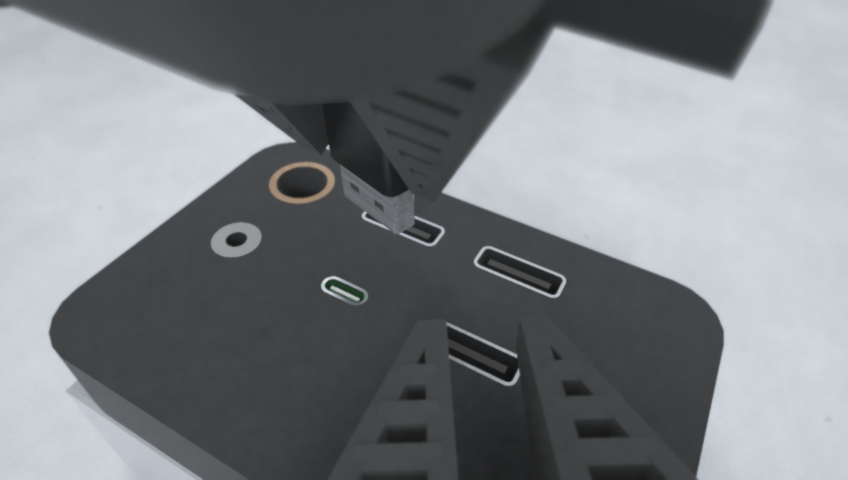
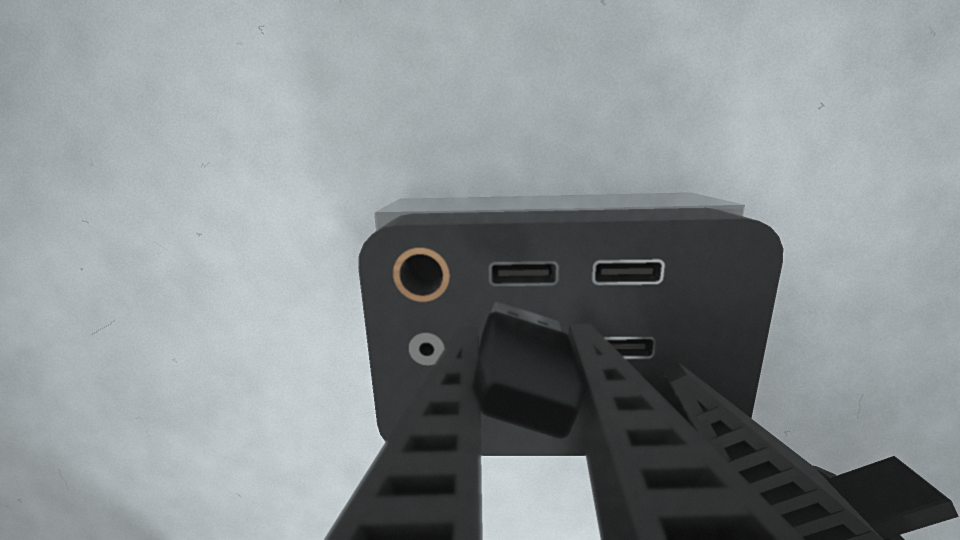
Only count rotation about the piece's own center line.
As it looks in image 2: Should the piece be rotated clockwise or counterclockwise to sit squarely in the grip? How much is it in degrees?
Counterclockwise, 18 deg

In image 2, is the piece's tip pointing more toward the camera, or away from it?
Away

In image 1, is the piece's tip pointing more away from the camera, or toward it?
Away
